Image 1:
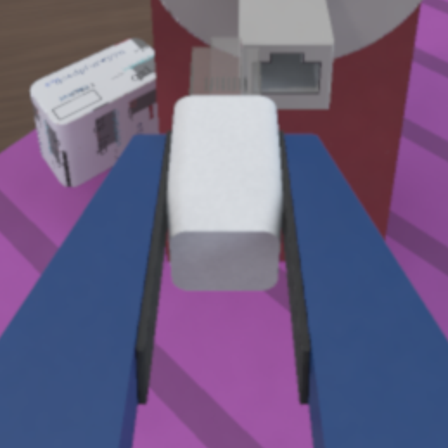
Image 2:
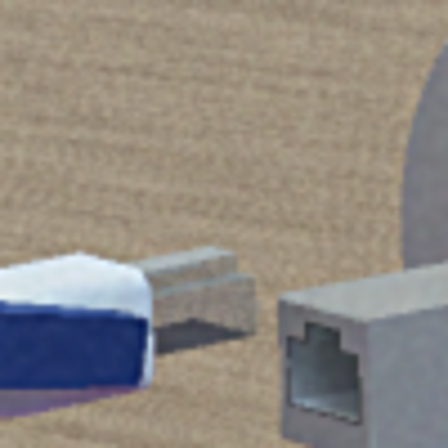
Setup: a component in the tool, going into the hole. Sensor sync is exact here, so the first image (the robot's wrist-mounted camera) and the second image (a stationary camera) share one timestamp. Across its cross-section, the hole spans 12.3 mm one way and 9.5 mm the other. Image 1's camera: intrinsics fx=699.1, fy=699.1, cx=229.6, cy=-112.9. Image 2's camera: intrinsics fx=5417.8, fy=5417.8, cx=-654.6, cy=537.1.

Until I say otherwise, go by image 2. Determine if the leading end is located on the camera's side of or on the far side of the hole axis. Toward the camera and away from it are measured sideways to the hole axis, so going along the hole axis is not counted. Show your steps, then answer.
Image 2: leading end at (226, 297), hole at (323, 380)
Image 1: leading end at (225, 60), hole at (286, 78)
Let g be the gap along the axis, d the offset away from image 2's camera, and s the offset downward in image 2
s ≈ -11.0 mm
In image 2 it looks 8.7 mm out along the axis: 0.82 g + 0.58 d + 0.01 s = 8.7
In image 1 it looks -10.3 mm across the axis (right is positive): -0.99 d + 0.16 s = -10.3
Solving: g = 4.6 mm, d = 8.6 mm
Answer: Far side

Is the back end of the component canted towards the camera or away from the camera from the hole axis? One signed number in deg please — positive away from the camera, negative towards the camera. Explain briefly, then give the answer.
If it were straight, the component would be seen about 56° from end-on
It's seen about 56° from end-on
Its back end leans 56 - 56 = 0°
Answer: 0

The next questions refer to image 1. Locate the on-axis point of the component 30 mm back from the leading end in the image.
(224, 208)

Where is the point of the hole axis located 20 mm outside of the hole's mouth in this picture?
(294, 163)

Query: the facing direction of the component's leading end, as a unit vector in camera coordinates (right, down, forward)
[0.00, -0.47, 0.88]

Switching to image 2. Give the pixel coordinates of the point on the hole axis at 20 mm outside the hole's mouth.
(173, 409)

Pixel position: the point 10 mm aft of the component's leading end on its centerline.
(152, 313)

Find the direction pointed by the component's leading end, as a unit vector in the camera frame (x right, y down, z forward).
[0.89, -0.19, 0.42]

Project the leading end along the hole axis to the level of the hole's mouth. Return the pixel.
(260, 291)

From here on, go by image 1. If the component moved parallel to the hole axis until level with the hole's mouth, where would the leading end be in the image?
(226, 43)
